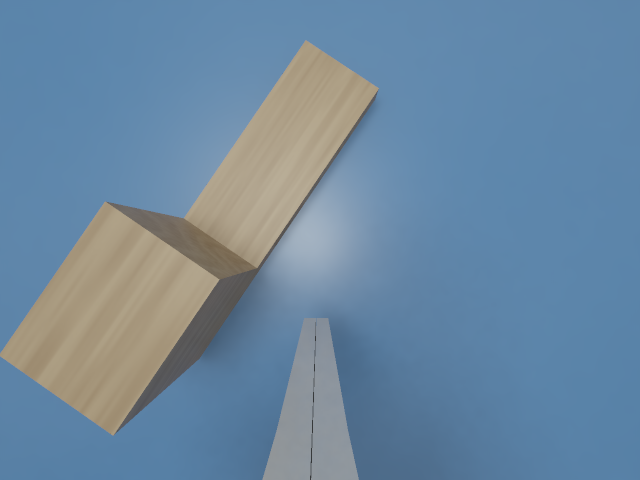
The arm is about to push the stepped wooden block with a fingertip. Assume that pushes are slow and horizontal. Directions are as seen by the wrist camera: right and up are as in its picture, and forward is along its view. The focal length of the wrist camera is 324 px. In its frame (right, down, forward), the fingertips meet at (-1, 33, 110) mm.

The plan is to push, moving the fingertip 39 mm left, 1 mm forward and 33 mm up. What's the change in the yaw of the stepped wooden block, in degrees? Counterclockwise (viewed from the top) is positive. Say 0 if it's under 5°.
23

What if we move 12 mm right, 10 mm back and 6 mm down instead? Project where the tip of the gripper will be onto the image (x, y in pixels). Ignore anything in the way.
(353, 366)
